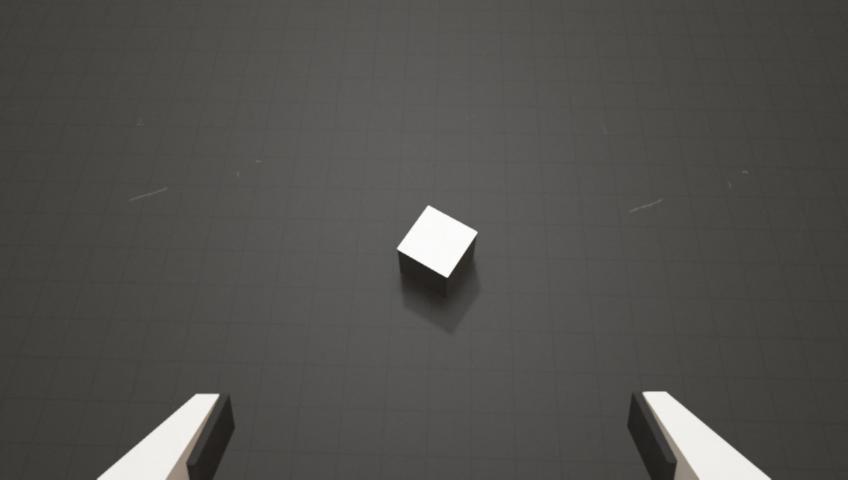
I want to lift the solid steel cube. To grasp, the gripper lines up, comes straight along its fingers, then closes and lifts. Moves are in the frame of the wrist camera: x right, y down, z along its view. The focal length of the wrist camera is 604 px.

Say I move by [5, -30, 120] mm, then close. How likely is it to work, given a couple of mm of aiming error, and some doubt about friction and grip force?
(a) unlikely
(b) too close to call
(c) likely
a

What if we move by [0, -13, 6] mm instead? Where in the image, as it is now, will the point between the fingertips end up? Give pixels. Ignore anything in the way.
[430, 356]

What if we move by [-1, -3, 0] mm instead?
[424, 396]

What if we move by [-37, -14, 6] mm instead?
[295, 351]

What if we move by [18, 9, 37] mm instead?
[484, 404]

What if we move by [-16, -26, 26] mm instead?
[376, 301]

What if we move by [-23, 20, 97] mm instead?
[373, 392]

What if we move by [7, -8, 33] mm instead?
[452, 355]
